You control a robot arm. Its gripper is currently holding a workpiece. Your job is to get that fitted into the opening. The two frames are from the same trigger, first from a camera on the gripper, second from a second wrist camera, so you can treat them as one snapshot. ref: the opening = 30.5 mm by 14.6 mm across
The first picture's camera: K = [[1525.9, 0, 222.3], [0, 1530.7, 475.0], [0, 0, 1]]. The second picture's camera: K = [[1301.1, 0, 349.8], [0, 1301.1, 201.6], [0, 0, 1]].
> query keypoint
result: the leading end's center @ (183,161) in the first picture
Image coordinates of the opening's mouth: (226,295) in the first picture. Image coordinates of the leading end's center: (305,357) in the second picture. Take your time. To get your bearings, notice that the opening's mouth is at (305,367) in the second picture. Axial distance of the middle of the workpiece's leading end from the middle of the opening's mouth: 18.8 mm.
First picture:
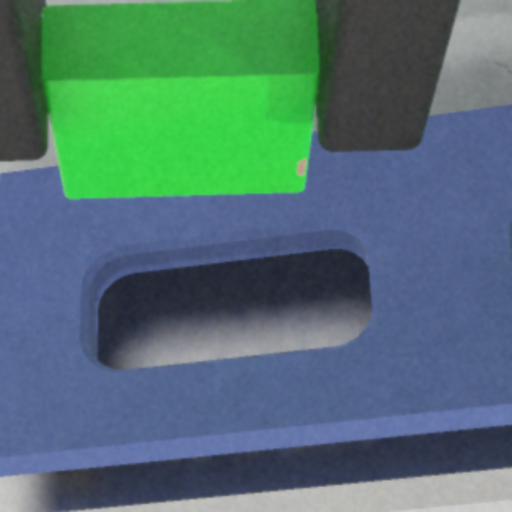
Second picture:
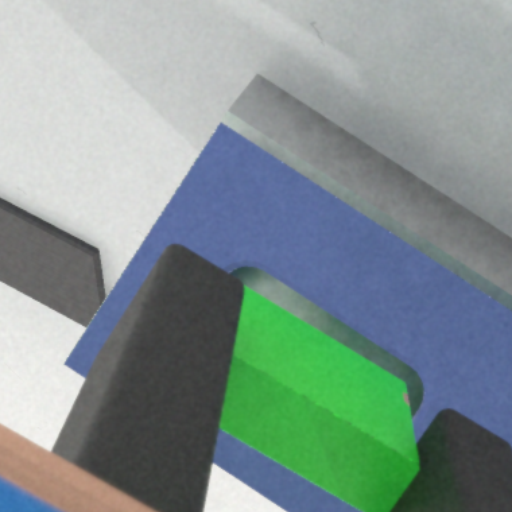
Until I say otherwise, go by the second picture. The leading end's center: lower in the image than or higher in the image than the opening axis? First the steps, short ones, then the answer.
Leading end at (305,357), opening at (305,367)
Gap along the axis ≈ 18.8 mm
Pushed straight in, it lands at (315,342)
Its miss has a component of 24.5 px toward the top of the picture
Scale that way ≈ 7.9 px/mm
Offset = 24.5 / 7.9 = 3.1 mm
Final answer: higher
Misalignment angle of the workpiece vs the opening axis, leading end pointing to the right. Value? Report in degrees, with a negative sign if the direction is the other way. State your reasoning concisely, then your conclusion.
Leading end at (305,357)
20 mm back along its center line: (302,430)
If it were straight, that would be at (291,378)
The difference has a component of 10.7 px to the right
At about 10.26 px/mm, that's 10.7 / 10.26 = 1.0 mm
Its back end leans asin(1.0 / 20) = 3° that way, so its leading end points to the left
Final answer: -3
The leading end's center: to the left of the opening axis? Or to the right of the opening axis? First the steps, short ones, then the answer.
Leading end at (305,357), opening at (305,367)
Gap along the axis ≈ 18.8 mm
Pushed straight in, it lands at (315,342)
Its miss has a component of 9.3 px to the right
Scale that way ≈ 7.87 px/mm
Offset = 9.3 / 7.87 = 1.2 mm
Final answer: right
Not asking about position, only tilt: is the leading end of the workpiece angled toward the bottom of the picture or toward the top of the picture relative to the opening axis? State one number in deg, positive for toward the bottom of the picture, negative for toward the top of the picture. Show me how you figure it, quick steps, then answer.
Leading end at (305,357)
20 mm back along its center line: (302,430)
If it were straight, that would be at (291,378)
The difference has a component of 52.7 px toward the bottom of the picture
At about 10.3 px/mm, that's 52.7 / 10.3 = 5.1 mm
Its back end leans asin(5.1 / 20) = 15° that way, so its leading end points toward the top of the picture
Final answer: -15
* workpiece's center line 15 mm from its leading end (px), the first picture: (181,80)
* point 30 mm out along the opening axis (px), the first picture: (166,111)
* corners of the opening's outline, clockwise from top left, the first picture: (88,255), (365,221), (373,337), (86,370)
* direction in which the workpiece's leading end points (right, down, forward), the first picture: [-0.01, 0.28, 0.96]
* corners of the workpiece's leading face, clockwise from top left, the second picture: (234,279), (408,384), (373,434), (200,331)
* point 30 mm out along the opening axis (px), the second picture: (286,398)
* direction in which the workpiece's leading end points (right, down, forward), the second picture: [-0.02, -0.24, 0.97]
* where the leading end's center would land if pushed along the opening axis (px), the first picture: (219,270)
